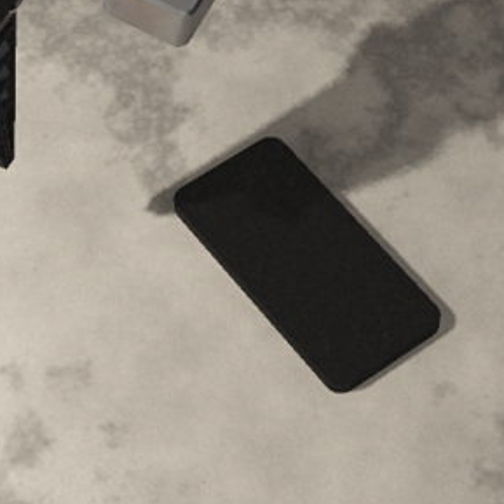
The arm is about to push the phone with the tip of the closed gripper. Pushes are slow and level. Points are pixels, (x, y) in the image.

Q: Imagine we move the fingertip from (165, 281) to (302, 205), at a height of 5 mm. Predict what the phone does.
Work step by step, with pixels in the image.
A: In the image, it goes mostly right.
The center of mass is at (304, 260).
The push's line passes above the center of mass.
Pushing right, above the center of mass, turns it clockwise.
Answer: It slides, and turns clockwise by about 35° (seen from above).
